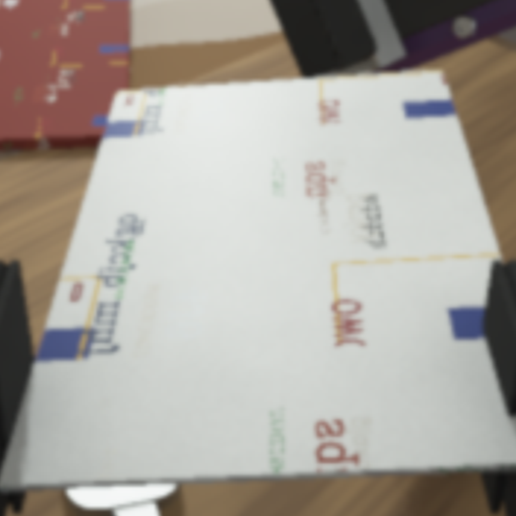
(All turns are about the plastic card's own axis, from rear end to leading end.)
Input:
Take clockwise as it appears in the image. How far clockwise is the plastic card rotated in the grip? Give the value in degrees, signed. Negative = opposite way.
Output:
-5
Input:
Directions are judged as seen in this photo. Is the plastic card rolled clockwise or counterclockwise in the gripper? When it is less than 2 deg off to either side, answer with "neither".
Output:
counterclockwise
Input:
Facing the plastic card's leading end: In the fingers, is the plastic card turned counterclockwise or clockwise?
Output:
clockwise
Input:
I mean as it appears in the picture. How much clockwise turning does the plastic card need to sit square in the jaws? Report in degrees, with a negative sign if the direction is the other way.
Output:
5
